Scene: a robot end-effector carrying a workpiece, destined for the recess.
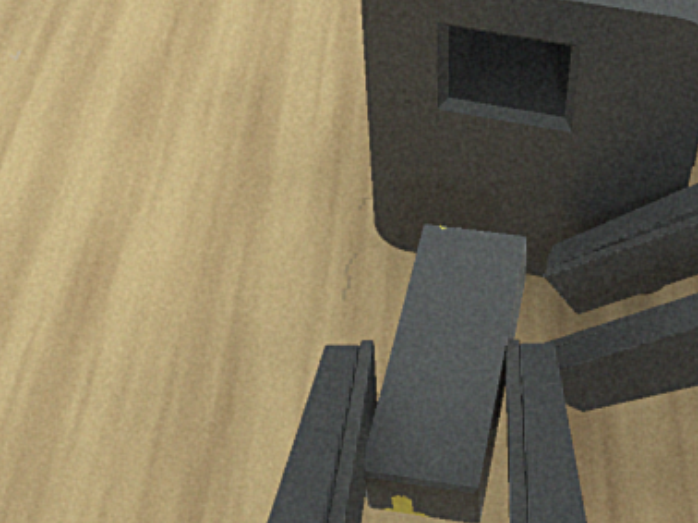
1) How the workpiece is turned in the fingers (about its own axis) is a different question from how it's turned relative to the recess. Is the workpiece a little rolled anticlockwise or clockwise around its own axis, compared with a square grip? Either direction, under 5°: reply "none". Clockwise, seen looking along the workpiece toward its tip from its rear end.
none
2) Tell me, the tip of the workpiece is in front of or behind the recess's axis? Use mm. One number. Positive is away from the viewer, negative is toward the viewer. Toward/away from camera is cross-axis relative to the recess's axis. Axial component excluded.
10.6
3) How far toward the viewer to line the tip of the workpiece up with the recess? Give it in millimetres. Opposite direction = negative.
10.6
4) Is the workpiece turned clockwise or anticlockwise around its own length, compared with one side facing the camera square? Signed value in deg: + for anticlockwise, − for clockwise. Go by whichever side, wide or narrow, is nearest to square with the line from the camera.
9
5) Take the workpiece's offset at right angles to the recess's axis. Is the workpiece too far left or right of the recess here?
right
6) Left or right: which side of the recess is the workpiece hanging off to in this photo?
right
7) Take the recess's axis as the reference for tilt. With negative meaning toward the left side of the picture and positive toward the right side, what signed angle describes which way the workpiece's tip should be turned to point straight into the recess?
+4°
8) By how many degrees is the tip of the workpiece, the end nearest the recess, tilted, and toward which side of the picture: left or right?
4° to the left
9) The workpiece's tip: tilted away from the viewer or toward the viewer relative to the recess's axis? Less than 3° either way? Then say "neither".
toward
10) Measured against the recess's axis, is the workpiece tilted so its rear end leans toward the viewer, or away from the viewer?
away
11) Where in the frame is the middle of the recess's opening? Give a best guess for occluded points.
(506, 78)
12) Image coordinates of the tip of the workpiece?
(476, 249)
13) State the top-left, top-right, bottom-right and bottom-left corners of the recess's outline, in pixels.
(446, 31), (570, 52), (563, 123), (446, 103)
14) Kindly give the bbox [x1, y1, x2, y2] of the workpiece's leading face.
[428, 224, 522, 273]
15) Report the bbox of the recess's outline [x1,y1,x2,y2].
[446, 31, 570, 123]
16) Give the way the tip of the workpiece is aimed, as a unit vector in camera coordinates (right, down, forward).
[0.17, -0.77, 0.62]
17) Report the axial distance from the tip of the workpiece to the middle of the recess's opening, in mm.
24.6 mm
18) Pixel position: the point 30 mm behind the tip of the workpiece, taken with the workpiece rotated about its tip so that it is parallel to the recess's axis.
(420, 422)
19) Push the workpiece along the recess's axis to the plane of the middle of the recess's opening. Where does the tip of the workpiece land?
(512, 135)
